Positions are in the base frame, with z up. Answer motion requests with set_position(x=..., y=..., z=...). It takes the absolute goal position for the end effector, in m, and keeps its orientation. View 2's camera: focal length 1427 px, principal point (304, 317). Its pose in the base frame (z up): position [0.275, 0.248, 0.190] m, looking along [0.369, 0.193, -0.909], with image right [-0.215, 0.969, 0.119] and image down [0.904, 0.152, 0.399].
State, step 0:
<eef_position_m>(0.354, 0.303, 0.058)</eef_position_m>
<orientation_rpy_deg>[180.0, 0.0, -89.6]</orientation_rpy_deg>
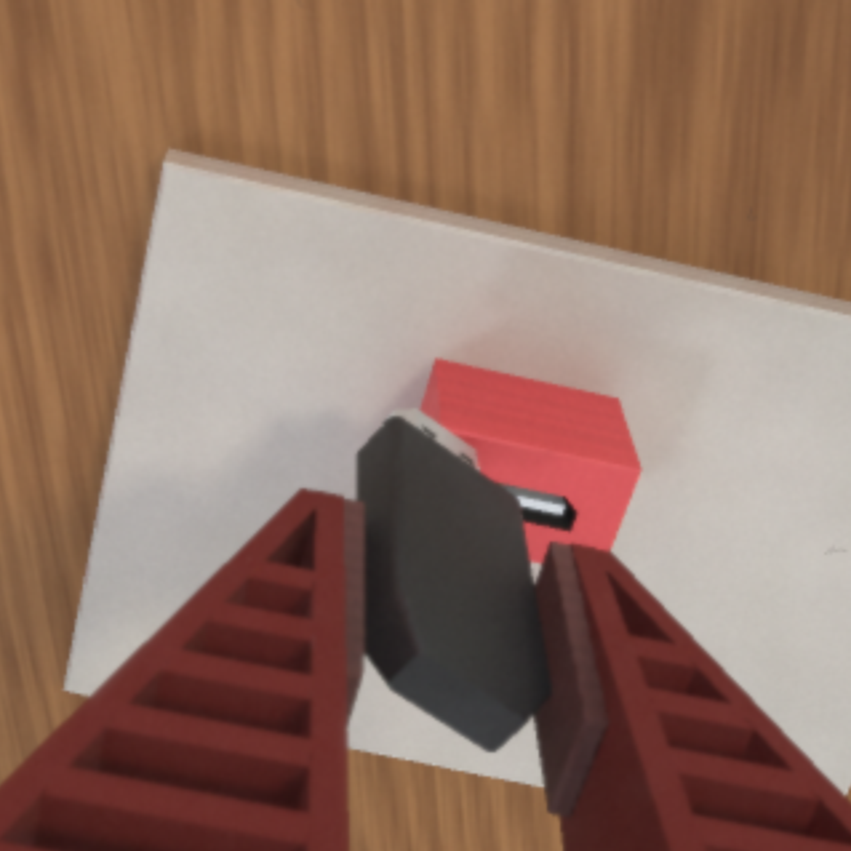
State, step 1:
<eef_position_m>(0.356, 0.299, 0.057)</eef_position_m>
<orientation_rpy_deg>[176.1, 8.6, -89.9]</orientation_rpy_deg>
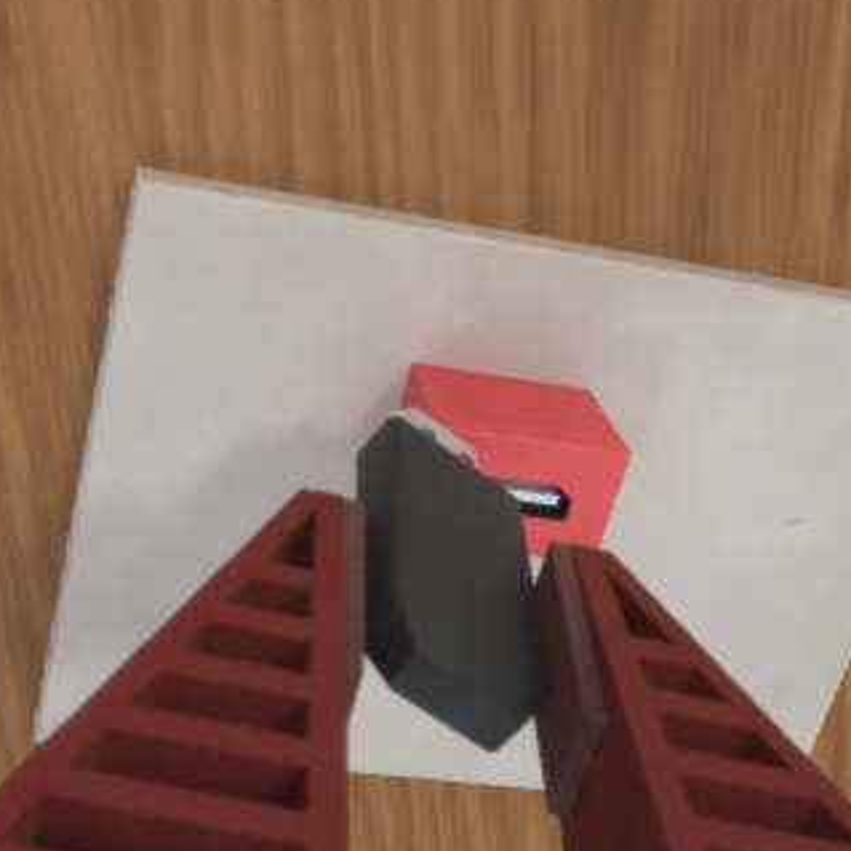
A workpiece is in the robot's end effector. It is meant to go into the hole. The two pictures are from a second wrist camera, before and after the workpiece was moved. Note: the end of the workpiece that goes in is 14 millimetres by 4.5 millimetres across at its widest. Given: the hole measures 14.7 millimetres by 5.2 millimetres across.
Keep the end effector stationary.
set_position(x=0.356, y=0.299, z=0.057)
